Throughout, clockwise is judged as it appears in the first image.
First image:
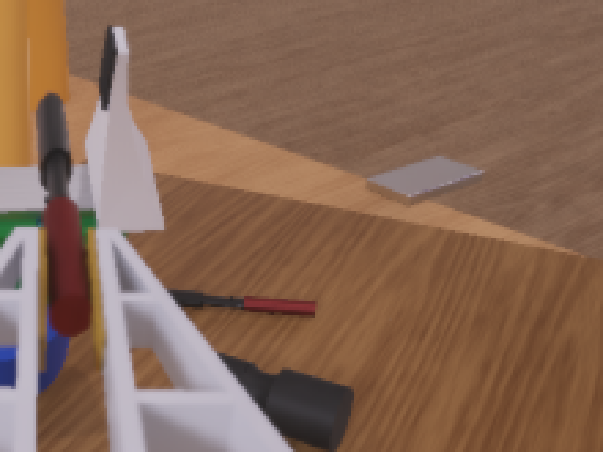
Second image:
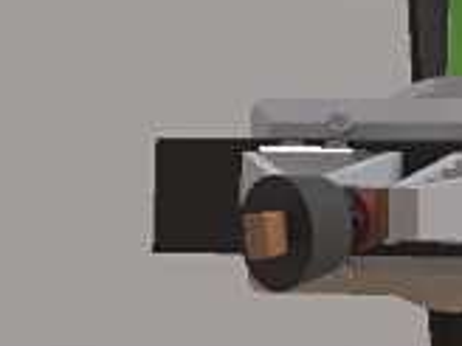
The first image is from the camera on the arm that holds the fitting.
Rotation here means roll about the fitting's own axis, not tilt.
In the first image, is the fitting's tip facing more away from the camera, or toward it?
Away
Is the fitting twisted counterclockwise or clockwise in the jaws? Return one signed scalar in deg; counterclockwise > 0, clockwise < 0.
-7
